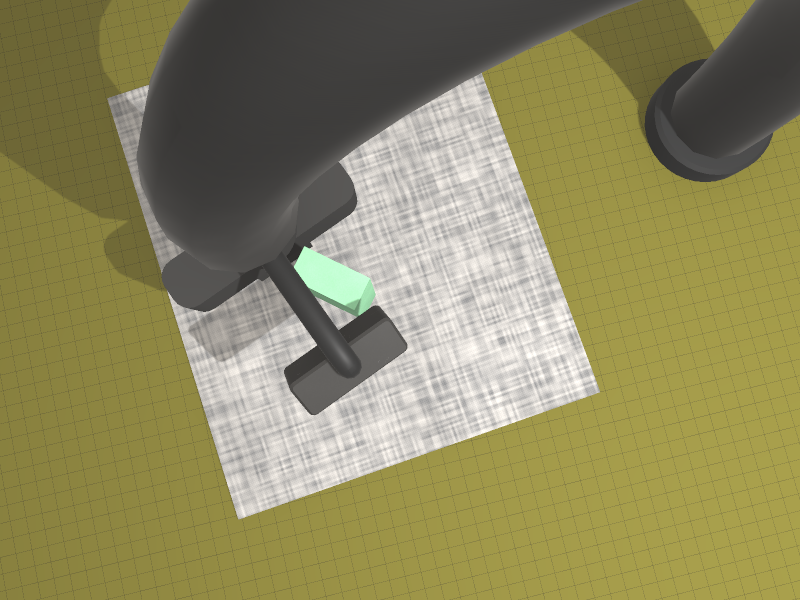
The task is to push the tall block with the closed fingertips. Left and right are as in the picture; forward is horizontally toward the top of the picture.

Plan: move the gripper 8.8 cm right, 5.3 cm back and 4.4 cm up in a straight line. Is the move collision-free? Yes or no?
No
